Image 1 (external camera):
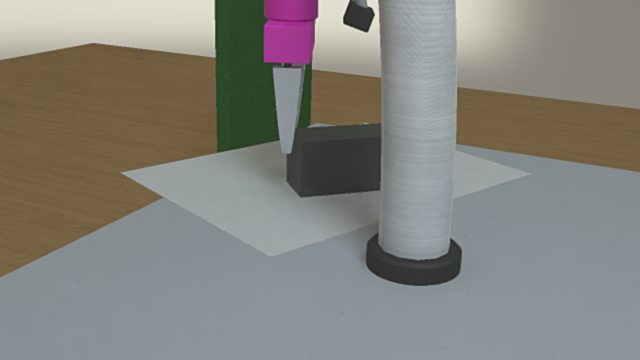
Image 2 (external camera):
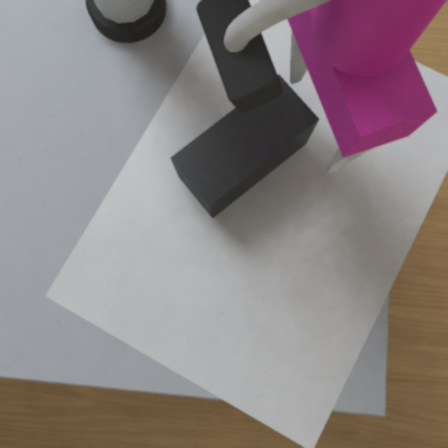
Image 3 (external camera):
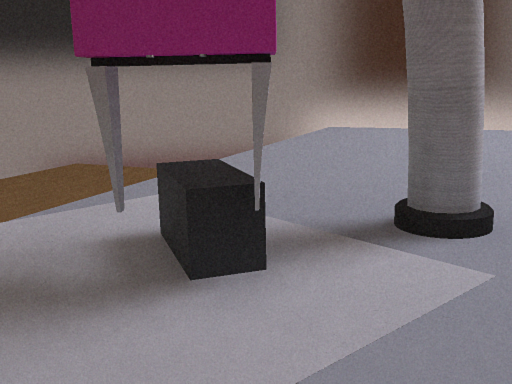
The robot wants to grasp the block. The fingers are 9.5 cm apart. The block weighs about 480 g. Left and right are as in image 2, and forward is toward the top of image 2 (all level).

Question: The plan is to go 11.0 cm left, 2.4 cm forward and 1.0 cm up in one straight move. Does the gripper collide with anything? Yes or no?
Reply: Yes
